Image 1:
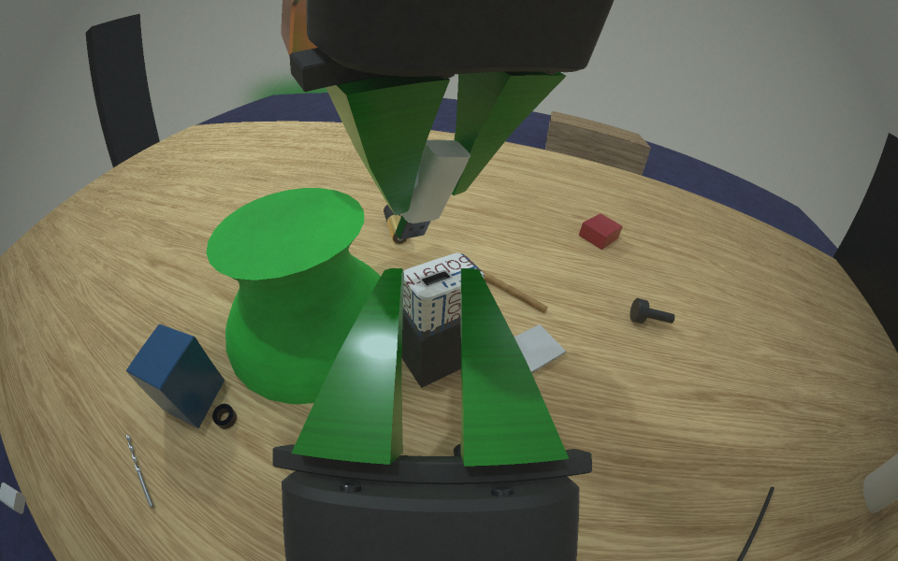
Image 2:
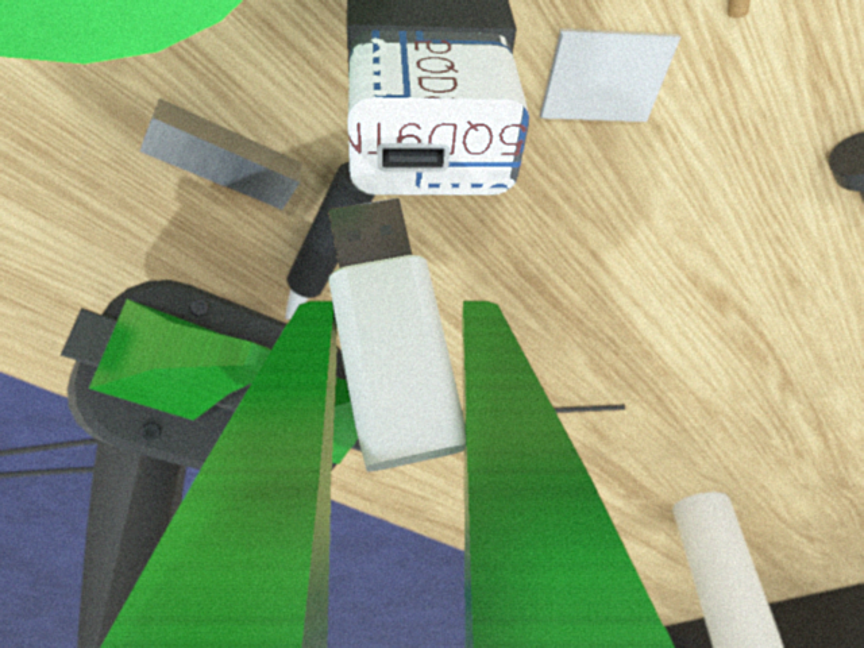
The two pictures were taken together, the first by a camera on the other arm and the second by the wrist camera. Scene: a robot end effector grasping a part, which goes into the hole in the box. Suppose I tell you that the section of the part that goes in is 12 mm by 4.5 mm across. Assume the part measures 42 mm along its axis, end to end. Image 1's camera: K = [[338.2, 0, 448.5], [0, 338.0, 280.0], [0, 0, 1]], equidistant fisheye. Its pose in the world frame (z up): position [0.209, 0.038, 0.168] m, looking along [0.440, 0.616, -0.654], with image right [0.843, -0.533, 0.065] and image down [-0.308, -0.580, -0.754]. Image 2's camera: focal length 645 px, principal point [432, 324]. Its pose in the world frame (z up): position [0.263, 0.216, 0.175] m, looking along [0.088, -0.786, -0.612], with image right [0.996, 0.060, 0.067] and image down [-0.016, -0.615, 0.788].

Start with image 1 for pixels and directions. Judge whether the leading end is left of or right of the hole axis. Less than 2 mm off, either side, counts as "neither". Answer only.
left
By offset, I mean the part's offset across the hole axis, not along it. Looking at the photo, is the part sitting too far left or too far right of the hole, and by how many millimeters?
Too far left, 11.7 mm
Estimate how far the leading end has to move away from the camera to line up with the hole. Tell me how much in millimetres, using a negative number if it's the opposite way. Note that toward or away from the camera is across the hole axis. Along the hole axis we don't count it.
-1.1
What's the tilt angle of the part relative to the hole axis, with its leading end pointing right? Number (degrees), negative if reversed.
-18
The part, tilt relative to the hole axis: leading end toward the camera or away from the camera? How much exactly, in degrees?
away, 11 degrees
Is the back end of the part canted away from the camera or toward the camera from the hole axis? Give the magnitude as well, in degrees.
toward, 11 degrees
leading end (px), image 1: [409, 233]
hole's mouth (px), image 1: [436, 278]
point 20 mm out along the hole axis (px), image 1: [438, 241]
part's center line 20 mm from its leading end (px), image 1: [425, 197]
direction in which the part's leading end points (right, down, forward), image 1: [-0.37, 0.58, 0.73]
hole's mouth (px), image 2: [413, 157]
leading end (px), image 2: [364, 209]
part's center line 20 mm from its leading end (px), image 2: [387, 318]
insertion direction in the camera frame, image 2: [-0.07, -0.79, 0.61]
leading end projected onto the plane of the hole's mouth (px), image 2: [364, 128]
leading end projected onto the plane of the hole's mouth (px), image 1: [410, 276]
